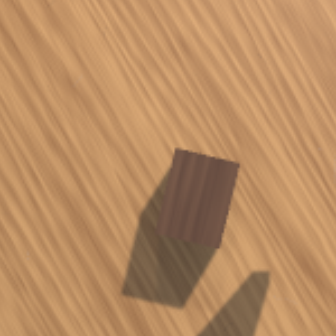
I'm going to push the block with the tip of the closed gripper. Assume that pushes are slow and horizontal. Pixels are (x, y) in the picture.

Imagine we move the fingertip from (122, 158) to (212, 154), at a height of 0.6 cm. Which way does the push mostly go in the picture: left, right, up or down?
right

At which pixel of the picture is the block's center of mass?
(197, 199)

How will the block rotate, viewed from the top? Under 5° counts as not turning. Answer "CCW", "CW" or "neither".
CW
